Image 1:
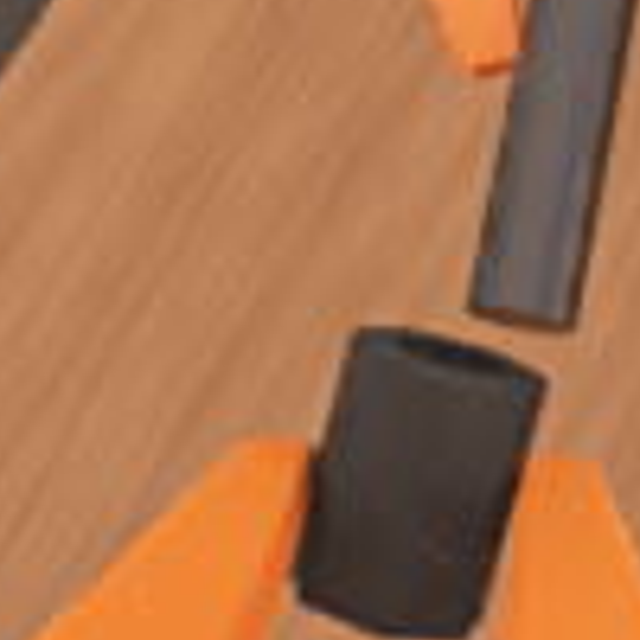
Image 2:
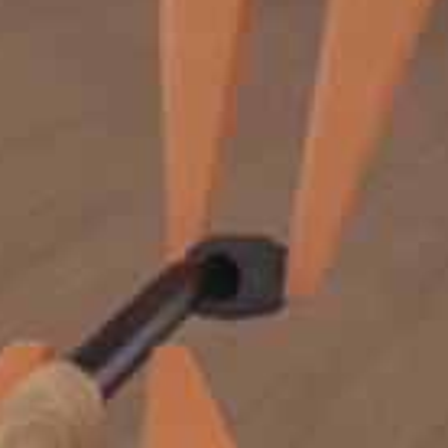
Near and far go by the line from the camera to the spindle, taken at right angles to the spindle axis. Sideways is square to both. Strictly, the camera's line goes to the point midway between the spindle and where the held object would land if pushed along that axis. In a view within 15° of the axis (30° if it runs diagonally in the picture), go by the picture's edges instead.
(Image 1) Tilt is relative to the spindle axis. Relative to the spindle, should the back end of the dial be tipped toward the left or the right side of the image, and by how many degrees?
Toward the right side, 4 degrees
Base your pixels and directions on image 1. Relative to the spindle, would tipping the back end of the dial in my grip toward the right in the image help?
Yes
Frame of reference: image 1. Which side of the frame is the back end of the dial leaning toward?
Left
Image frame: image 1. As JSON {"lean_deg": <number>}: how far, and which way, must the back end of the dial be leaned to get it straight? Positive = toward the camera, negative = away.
{"lean_deg": 20}
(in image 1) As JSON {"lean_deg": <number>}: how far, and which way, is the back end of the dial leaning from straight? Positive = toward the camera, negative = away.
{"lean_deg": -20}
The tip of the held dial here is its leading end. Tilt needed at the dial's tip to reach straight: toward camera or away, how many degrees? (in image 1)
Away, 20°
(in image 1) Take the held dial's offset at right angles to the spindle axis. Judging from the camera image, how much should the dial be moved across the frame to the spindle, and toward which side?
4.7 mm toward the right
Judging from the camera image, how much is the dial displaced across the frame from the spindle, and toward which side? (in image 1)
4.7 mm toward the left
